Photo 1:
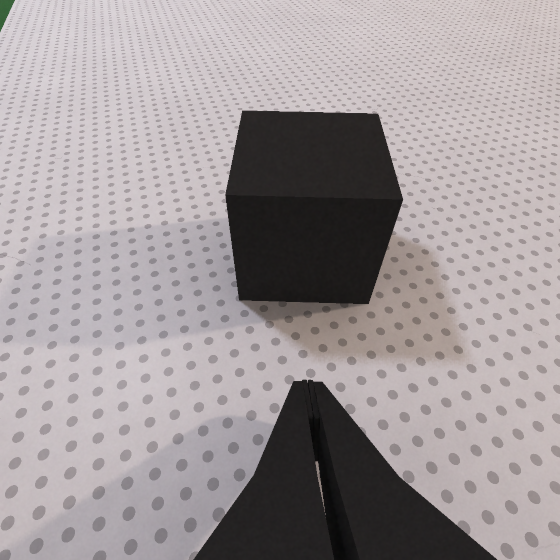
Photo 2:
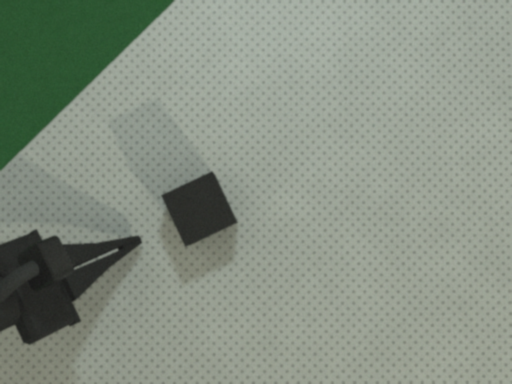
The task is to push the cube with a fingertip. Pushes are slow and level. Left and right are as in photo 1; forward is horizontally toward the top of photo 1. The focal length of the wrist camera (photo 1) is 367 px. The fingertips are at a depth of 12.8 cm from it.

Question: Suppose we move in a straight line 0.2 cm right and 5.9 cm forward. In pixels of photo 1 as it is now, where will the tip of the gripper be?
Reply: [304, 270]

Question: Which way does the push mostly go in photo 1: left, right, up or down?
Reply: up

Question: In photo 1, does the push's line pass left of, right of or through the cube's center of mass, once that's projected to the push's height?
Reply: Through it

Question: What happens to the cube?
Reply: It slides along with almost no turn.
